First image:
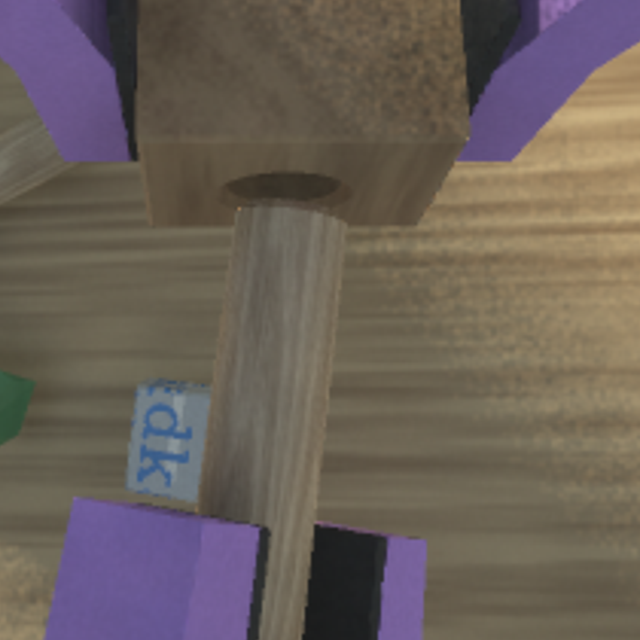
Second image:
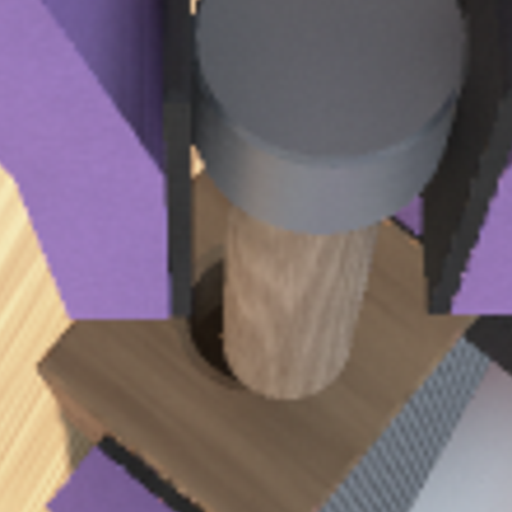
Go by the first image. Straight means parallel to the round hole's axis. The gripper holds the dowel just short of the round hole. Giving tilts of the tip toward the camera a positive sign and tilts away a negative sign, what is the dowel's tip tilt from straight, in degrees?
+5°
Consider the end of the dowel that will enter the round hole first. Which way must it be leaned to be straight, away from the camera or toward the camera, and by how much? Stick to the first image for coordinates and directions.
Away from the camera, 5°
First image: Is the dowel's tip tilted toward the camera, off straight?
Yes.
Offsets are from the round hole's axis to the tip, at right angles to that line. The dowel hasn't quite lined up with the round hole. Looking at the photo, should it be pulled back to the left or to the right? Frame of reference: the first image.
It should be pulled back to the left.
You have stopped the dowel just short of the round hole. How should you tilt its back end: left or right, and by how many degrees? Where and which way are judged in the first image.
Right, 8°
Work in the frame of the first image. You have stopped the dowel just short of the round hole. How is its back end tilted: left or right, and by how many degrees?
Left, 8°
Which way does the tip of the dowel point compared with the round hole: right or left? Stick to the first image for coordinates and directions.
Right
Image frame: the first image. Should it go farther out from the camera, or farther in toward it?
Farther out from the camera, 5 mm.
